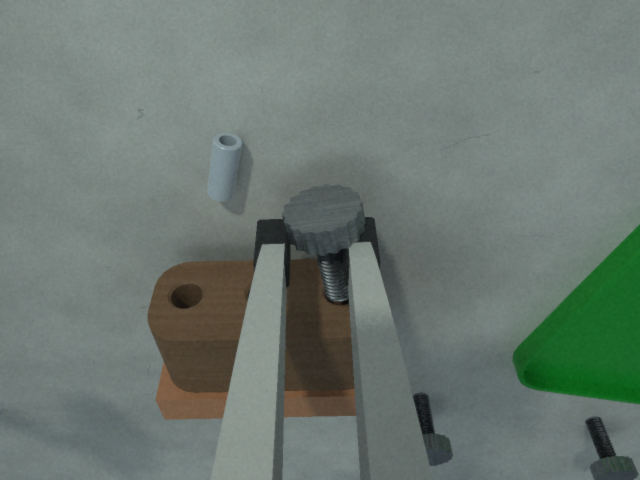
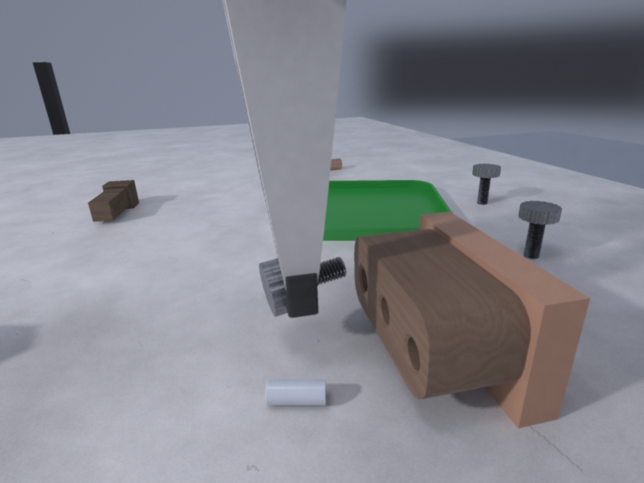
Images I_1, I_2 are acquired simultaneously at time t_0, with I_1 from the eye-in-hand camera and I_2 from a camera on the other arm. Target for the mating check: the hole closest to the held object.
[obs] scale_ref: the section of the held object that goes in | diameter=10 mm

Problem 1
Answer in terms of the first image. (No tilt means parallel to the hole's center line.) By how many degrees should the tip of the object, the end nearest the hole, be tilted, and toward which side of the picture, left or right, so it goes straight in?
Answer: 10° to the left

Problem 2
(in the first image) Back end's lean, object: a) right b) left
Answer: b

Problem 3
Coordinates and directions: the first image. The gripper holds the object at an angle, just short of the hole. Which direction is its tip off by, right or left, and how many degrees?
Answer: Right, 10 degrees

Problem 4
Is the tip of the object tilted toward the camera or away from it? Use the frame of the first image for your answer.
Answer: toward

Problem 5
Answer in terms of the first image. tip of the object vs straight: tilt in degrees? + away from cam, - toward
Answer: -6°

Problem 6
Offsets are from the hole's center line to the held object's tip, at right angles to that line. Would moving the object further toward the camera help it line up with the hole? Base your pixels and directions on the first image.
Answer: No

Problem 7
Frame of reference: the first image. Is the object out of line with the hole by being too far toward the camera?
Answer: Yes

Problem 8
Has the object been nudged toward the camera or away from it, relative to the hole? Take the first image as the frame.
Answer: Toward it
